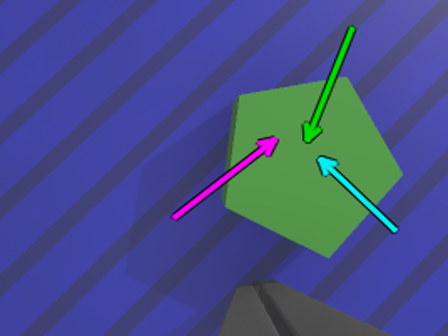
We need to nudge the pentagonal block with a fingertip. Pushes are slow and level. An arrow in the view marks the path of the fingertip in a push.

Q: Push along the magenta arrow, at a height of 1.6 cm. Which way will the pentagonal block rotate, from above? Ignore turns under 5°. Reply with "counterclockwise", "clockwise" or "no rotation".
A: clockwise
